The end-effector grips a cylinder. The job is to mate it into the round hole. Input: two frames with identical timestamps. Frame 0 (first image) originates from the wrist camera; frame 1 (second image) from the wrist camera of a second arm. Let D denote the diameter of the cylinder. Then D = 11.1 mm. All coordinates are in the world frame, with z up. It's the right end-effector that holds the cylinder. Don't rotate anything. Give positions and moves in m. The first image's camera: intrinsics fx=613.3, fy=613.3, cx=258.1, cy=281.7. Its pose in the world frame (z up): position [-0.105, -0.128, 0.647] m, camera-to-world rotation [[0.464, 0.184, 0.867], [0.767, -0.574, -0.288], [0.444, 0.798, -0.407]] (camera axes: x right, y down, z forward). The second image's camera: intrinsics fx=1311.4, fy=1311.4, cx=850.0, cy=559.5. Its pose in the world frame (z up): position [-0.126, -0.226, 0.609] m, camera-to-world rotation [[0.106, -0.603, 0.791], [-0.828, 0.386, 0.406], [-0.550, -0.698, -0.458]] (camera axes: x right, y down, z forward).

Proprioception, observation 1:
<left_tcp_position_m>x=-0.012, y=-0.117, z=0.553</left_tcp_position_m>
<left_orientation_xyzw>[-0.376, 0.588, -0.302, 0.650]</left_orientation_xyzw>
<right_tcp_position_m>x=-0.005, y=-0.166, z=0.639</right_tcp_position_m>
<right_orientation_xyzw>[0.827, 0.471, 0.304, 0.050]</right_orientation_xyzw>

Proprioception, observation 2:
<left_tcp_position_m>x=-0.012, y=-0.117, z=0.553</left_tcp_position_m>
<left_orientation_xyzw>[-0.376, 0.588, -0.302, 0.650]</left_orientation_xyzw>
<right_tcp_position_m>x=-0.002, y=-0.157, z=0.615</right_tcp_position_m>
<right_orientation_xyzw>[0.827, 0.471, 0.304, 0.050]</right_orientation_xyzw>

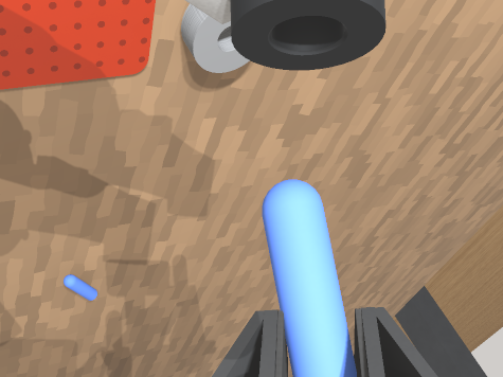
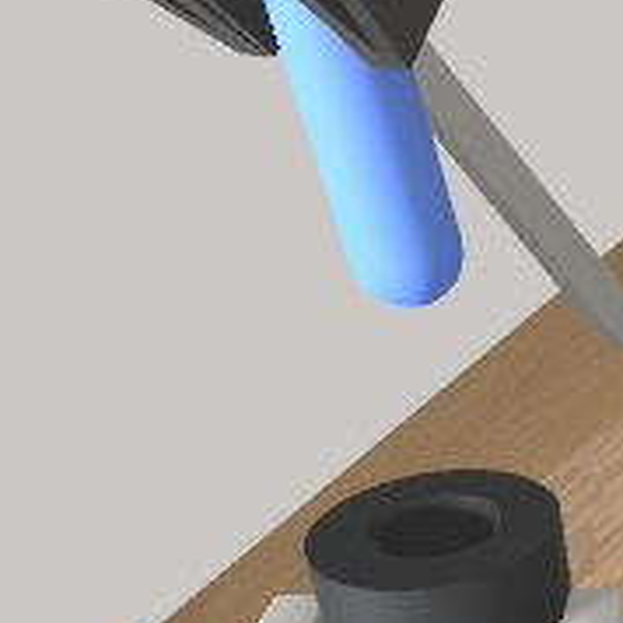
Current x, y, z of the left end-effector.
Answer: x=-0.012, y=-0.117, z=0.553
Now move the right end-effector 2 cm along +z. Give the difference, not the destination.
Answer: x=0.000, y=0.000, z=0.020
